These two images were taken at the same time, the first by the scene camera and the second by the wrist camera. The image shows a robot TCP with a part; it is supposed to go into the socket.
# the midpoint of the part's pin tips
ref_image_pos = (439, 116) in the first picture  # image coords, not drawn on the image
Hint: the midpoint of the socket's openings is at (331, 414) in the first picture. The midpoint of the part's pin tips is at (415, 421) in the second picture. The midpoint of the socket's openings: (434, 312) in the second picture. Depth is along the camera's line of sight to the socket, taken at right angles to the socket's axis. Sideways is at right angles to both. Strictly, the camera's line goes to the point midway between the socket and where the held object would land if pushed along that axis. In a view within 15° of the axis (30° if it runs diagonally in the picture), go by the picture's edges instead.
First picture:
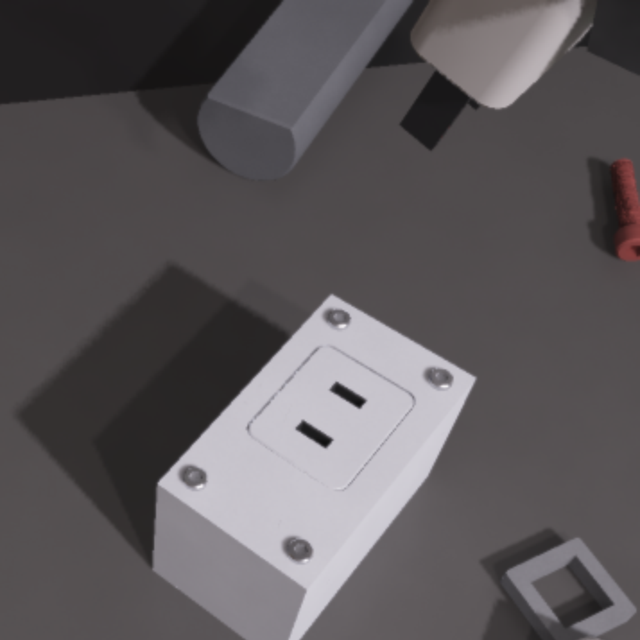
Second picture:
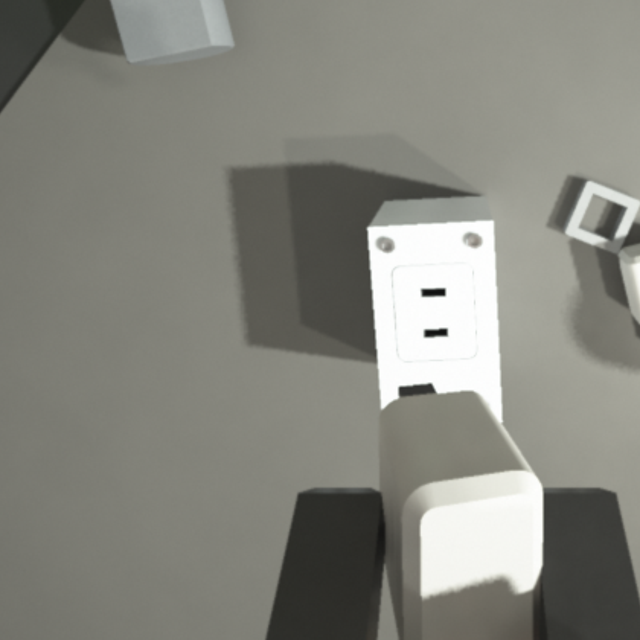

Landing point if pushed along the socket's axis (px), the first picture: (350, 389)
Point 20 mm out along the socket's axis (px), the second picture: (432, 339)
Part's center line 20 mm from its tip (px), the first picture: (509, 19)
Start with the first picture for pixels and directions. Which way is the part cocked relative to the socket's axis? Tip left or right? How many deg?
Left, 14°
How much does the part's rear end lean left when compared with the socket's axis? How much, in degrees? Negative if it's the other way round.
-14
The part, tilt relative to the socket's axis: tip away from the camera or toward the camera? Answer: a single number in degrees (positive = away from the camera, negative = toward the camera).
+3
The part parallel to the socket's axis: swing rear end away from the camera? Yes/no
Yes
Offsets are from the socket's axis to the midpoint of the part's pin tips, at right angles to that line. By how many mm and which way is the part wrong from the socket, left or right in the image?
2 mm right
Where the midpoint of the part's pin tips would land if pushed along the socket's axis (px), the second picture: (431, 287)
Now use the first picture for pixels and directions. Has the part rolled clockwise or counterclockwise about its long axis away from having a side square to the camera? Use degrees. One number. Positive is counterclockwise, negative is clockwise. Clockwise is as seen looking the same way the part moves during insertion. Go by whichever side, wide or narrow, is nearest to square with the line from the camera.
-9
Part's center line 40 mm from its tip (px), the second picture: (474, 581)
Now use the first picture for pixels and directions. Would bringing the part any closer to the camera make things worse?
No
